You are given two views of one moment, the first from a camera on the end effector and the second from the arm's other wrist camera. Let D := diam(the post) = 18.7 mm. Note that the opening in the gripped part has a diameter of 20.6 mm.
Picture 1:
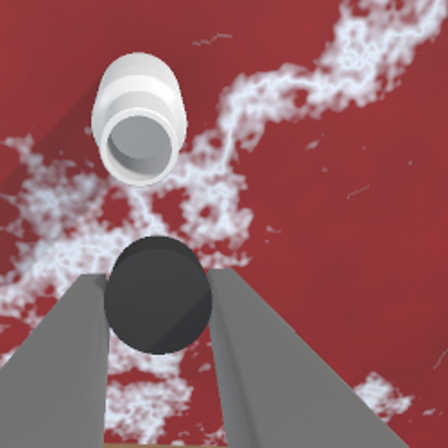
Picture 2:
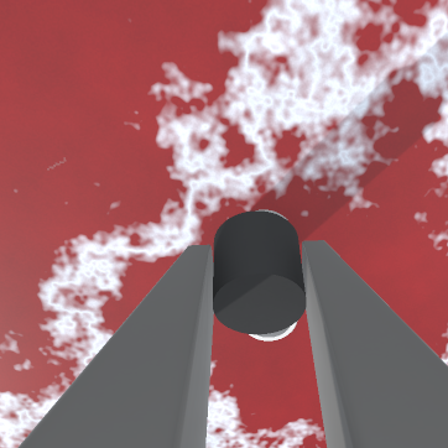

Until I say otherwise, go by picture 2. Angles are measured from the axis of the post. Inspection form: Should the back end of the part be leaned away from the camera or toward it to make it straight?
The back end should be leaned 17° toward the camera.

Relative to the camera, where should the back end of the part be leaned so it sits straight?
Toward the camera

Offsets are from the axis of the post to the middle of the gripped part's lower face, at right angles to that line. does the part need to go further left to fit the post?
no

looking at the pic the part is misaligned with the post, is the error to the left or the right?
to the left

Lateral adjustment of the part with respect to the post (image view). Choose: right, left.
Right

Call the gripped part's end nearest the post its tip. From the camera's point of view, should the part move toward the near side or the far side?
Toward the far side.

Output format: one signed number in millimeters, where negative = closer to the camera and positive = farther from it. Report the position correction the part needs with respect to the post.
31
